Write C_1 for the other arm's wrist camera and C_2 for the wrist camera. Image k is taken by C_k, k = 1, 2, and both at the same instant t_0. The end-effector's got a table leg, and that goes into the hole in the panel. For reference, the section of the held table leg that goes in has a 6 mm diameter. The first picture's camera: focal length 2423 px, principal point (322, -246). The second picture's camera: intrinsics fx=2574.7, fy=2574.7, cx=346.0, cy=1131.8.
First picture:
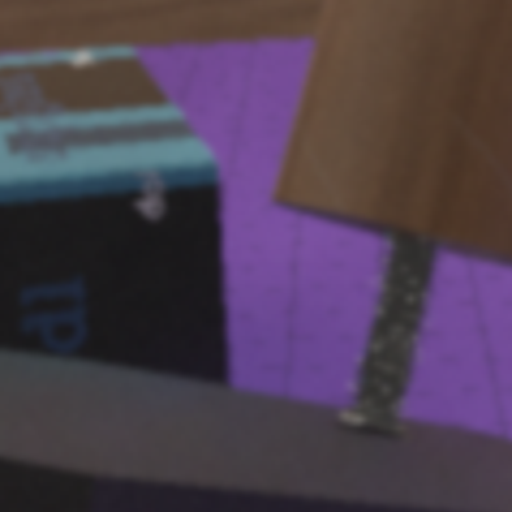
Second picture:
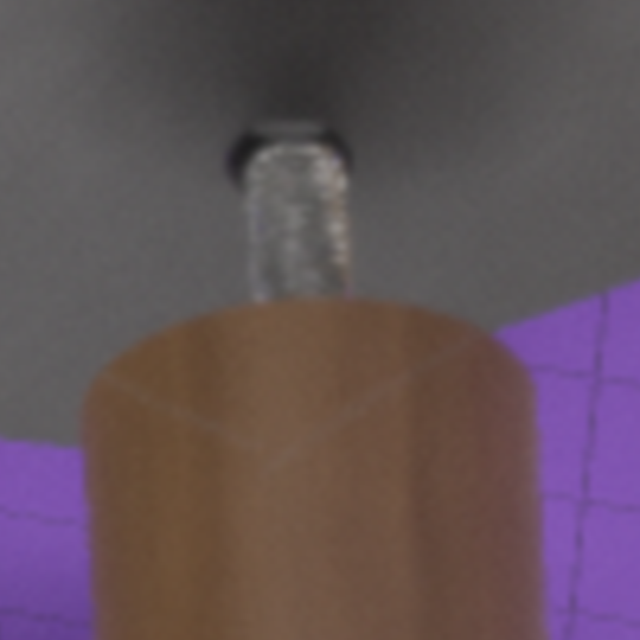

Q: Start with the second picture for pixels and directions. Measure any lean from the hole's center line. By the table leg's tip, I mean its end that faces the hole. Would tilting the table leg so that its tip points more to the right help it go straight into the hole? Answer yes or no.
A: yes
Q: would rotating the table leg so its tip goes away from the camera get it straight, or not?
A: yes
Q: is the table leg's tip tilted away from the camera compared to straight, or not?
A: no
